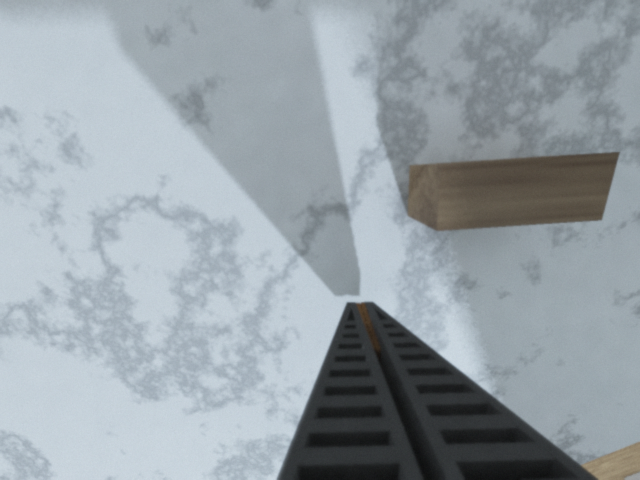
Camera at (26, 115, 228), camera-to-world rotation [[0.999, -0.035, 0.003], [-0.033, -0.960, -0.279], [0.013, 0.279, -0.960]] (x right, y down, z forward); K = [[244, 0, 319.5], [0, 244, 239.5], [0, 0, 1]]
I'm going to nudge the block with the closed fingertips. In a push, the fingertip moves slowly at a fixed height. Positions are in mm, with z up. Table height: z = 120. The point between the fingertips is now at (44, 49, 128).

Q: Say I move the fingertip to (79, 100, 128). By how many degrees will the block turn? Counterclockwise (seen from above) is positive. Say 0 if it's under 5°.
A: -20

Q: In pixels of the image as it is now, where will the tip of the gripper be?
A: (445, 202)

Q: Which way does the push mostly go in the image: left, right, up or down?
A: up

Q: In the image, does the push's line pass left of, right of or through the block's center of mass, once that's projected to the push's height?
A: Left of it

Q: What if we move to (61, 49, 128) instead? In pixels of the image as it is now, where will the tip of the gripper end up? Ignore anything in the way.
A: (396, 311)

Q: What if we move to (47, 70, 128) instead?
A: (366, 271)
